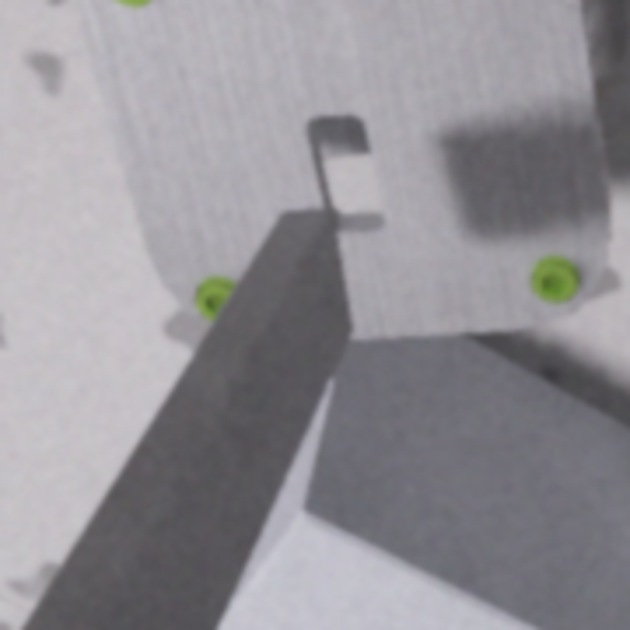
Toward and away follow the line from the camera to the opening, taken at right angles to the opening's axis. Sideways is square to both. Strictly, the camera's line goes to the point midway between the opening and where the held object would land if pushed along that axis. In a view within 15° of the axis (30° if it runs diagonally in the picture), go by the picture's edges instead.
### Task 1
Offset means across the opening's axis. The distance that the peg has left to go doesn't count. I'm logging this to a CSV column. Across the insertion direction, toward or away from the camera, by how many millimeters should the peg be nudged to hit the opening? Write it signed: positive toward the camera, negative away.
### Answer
-2.1
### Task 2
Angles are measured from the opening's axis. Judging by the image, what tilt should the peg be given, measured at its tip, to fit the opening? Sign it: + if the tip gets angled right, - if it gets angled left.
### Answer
-4.5°
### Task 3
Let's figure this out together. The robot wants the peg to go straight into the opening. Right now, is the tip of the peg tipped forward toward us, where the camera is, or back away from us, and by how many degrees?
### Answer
Back away from us, 13.1 degrees.
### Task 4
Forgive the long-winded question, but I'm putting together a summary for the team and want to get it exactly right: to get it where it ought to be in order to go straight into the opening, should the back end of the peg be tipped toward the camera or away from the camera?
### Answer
Away
